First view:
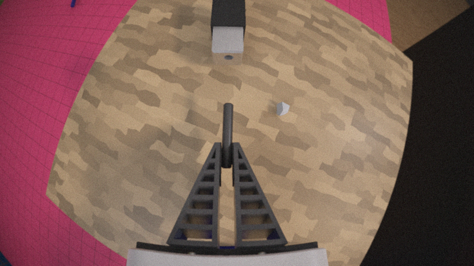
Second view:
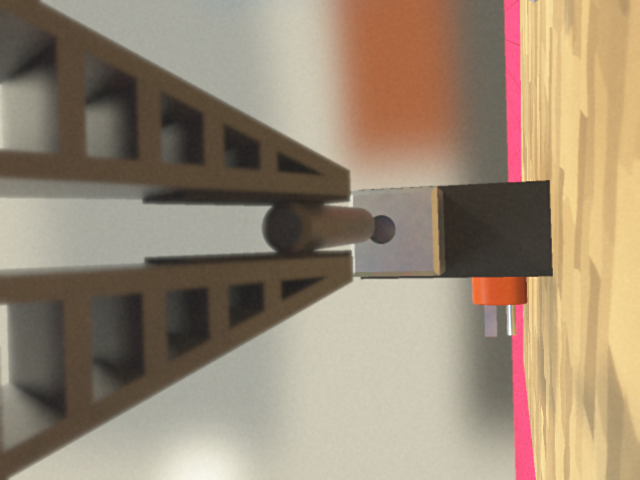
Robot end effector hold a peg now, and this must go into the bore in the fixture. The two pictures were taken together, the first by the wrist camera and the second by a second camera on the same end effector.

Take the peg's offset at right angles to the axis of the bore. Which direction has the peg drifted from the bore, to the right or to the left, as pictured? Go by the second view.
It has drifted to the right.
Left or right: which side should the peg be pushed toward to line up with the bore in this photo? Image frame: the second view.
left
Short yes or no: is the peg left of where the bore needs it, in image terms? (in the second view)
No
